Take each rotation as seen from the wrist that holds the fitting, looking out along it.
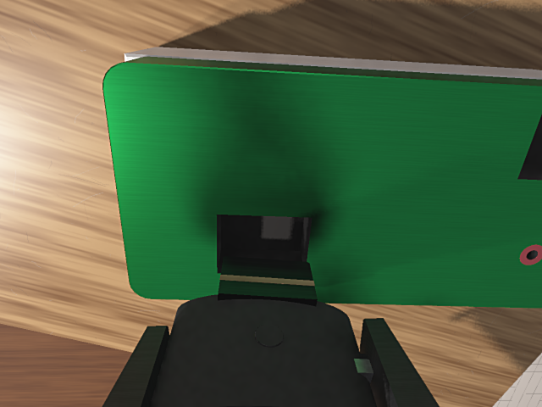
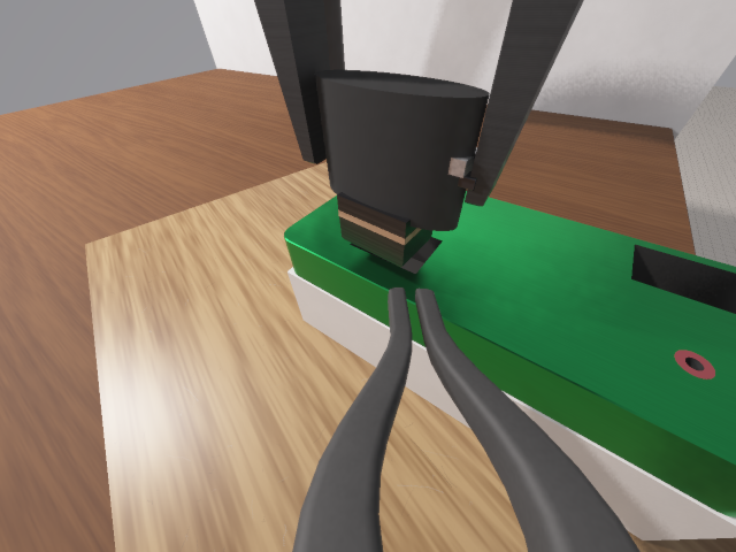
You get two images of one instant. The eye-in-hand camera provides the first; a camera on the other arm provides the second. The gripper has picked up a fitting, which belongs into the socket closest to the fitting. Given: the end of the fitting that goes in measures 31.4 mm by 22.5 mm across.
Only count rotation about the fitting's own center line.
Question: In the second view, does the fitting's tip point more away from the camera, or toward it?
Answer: away
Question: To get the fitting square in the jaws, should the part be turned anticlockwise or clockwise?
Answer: anticlockwise
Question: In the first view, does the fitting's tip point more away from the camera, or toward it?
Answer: away
